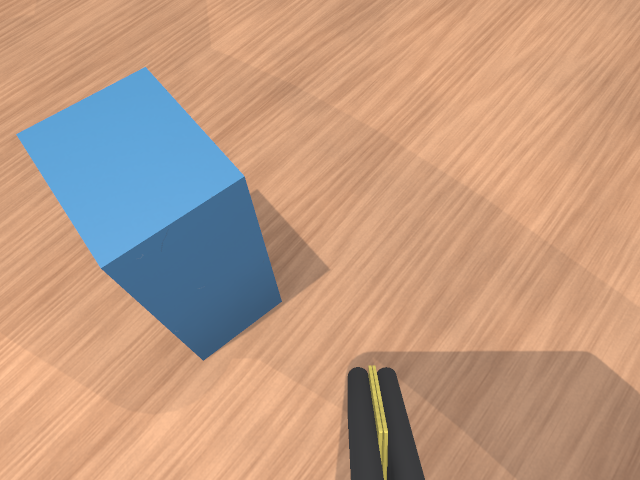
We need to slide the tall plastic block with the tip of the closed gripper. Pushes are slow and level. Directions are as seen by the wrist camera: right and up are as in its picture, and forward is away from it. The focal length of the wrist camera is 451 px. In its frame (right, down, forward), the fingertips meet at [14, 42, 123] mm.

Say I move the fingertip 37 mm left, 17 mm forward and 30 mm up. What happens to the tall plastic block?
It slides, and turns counterclockwise by about 20° (seen from above).
